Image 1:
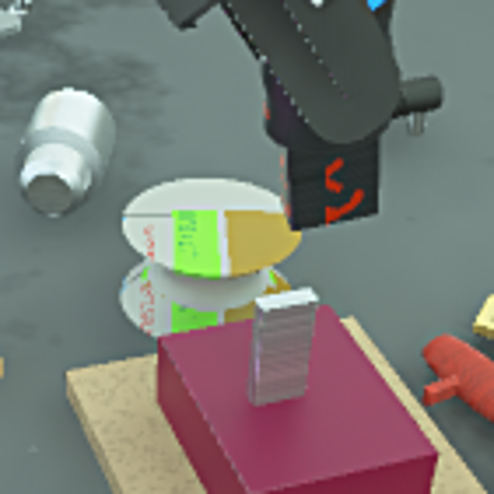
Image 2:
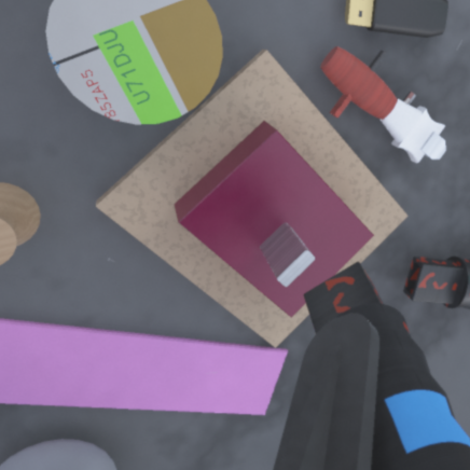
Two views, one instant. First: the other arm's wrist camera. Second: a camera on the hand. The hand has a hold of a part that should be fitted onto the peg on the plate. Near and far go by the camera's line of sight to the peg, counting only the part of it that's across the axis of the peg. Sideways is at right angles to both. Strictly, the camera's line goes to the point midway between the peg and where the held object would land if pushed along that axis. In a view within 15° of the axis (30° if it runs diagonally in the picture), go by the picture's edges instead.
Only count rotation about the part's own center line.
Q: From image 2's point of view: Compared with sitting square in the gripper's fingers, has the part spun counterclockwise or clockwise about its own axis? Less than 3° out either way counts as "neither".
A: clockwise
